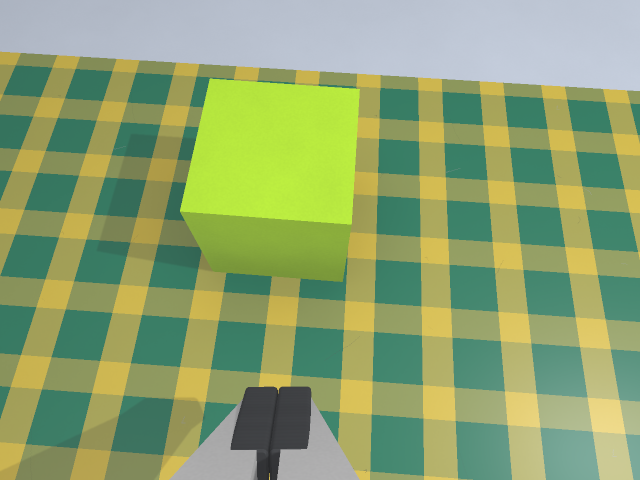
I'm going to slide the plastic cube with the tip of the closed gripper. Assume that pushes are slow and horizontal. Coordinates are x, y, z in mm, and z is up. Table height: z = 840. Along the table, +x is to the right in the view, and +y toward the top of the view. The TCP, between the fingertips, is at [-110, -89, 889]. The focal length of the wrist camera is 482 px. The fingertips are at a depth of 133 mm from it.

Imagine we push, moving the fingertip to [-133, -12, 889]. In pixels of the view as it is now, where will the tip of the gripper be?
[220, 162]

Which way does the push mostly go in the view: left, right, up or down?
up

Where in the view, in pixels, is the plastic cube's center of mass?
[280, 187]

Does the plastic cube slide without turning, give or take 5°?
No.

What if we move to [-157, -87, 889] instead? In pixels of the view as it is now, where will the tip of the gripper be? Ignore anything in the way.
[111, 390]

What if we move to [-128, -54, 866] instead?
[235, 301]

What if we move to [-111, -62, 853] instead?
[285, 332]

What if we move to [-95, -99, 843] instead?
[328, 442]

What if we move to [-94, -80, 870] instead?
[333, 375]
